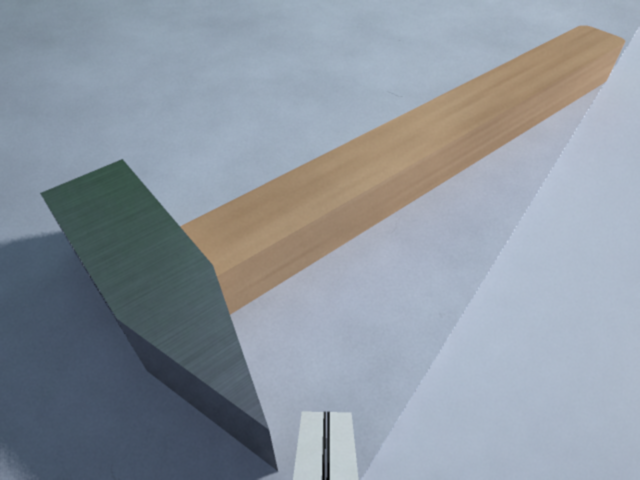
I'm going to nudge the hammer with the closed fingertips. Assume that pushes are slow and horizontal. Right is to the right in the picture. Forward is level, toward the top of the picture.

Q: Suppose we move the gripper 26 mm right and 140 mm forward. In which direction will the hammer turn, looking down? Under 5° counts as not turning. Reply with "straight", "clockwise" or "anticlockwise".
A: anticlockwise

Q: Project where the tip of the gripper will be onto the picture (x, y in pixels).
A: [385, 109]

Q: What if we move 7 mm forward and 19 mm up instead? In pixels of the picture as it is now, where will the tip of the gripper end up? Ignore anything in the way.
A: [326, 374]

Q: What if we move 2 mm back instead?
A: [324, 451]

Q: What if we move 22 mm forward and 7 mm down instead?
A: [325, 367]
